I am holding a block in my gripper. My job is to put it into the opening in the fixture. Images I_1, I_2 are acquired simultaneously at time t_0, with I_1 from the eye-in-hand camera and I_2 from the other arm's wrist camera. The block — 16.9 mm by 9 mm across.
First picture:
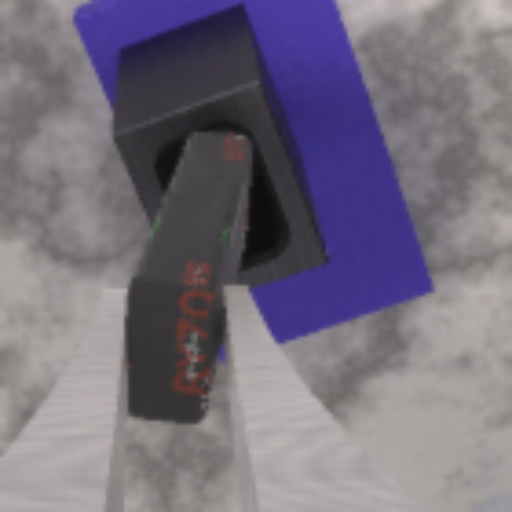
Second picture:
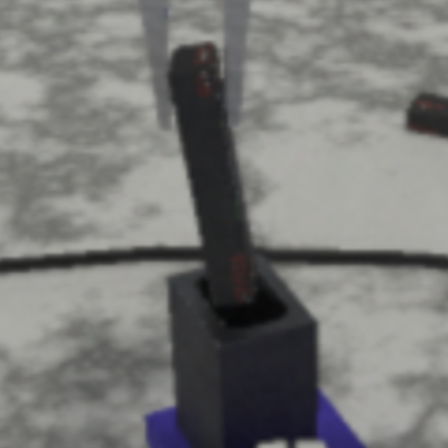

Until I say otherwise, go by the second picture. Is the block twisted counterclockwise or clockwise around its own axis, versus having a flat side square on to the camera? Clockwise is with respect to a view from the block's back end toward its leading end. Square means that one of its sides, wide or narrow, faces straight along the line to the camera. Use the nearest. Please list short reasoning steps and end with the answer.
Across its leading end, its midline runs from (216, 287) to (254, 283)
Square to the camera, that would run from (217, 289) to (254, 281)
So it's rolled about 7° clockwise
Final answer: clockwise

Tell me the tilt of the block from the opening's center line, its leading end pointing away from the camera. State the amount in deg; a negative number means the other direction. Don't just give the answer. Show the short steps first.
If it were straight, the block would be seen about 58° from end-on
It's seen about 61° from end-on
Its back end leans 61 - 58 = 3° away from the camera, so its leading end points towards the camera
Final answer: -3

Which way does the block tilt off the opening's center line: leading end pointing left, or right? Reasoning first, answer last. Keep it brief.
Leading end at (235, 285)
50 mm back along its center line: (192, 62)
If it were straight, that would be at (229, 65)
The difference has a component of 36.4 px left
At about 5.23 px/mm, that's 36.4 / 5.23 = 7.0 mm
Its back end leans asin(7.0 / 50) = 8° that way, so its leading end points right
Final answer: right

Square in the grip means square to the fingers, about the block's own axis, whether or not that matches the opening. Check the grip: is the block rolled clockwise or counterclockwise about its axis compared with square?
clockwise

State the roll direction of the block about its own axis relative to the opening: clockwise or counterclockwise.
clockwise

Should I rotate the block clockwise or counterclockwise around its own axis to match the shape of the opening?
counterclockwise

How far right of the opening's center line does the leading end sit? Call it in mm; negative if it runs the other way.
-1.0

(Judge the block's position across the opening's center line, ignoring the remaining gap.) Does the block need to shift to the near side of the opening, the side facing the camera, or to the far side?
near

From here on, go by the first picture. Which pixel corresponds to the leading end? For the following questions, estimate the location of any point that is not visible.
(217, 189)

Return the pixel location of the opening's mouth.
(223, 200)

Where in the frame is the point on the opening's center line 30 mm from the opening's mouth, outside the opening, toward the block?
(234, 300)

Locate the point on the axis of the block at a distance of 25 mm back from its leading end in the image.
(196, 257)

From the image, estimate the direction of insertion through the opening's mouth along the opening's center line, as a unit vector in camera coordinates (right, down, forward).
[0.00, -0.46, 0.89]

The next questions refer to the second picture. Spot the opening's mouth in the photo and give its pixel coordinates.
(240, 297)

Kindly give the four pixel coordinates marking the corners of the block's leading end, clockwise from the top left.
(218, 269), (255, 264), (253, 301), (215, 306)

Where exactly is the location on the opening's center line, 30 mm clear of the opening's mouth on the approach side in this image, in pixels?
(237, 169)

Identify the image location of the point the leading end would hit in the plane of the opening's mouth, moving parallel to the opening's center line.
(235, 291)

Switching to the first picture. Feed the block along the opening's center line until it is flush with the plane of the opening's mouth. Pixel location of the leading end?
(216, 185)

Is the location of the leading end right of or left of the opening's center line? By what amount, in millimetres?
0.7 mm left

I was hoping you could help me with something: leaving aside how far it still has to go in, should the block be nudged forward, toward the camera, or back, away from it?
back
